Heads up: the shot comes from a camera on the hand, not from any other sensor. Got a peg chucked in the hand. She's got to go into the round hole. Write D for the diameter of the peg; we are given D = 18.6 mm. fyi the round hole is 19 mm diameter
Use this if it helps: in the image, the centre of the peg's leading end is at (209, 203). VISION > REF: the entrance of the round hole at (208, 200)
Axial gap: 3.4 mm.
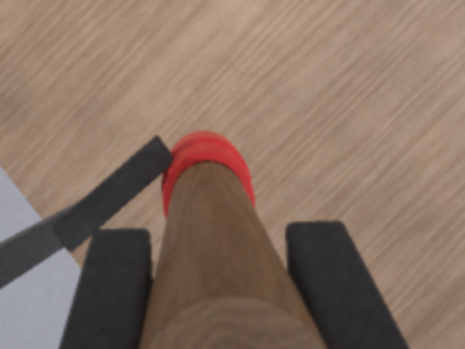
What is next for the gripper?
It's lined up and straight, so guide it straight in.
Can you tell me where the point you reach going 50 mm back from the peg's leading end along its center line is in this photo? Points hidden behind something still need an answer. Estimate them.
(217, 266)
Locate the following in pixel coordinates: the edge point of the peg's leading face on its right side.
(247, 203)
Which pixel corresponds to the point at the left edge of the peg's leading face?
(171, 203)
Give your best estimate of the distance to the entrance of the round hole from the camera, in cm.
15.4 cm
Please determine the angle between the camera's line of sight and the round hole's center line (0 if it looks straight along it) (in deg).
10 deg
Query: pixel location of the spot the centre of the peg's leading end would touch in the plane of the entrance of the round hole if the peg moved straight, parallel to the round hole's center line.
(208, 200)
